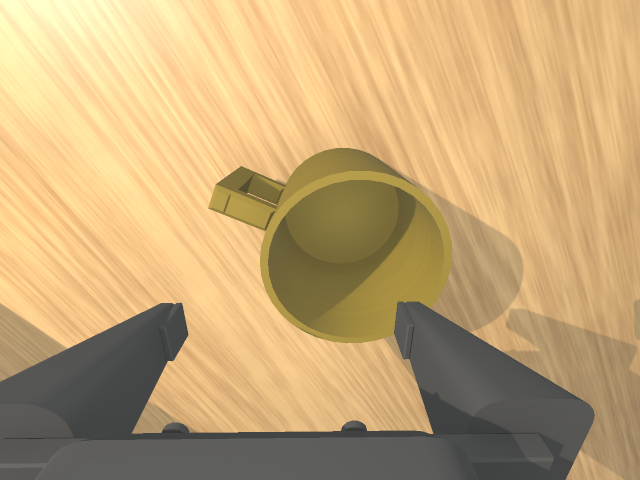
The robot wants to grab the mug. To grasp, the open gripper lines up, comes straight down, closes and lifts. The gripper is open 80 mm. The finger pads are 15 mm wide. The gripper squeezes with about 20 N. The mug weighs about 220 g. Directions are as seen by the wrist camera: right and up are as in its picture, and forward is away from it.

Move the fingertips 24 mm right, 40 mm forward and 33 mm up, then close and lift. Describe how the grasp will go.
A finger hits the mug on the way in.

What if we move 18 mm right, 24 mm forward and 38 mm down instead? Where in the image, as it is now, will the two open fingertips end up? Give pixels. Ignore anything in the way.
[248, 388] and [422, 386]

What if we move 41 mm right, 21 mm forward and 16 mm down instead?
[297, 342] and [474, 340]
